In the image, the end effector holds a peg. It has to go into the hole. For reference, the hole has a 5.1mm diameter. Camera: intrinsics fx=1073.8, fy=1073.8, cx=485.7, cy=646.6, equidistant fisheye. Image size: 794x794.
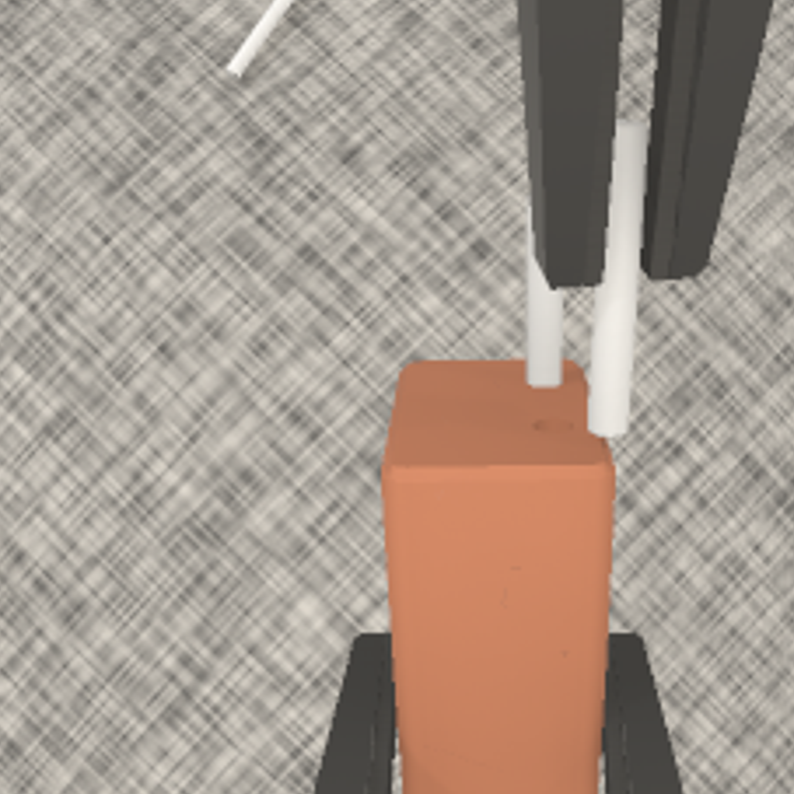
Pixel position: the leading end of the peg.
x=606, y=430
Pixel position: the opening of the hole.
x=553, y=425
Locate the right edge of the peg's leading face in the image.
x=627, y=431
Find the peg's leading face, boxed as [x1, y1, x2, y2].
[586, 422, 627, 438]
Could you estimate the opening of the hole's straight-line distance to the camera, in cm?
13.1 cm
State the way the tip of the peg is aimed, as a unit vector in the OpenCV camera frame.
[-0.01, 0.82, 0.57]
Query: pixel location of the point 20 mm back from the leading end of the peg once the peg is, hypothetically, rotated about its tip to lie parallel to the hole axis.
x=612, y=262
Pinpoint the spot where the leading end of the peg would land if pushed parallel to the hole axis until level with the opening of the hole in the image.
x=606, y=442
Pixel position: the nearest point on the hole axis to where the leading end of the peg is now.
x=553, y=414
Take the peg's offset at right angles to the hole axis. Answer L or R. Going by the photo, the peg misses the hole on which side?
R
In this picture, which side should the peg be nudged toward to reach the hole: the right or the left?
It should be nudged toward the left.
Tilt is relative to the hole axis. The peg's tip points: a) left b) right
a
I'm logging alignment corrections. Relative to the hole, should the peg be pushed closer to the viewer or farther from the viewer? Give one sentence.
It should be pushed farther from the viewer.
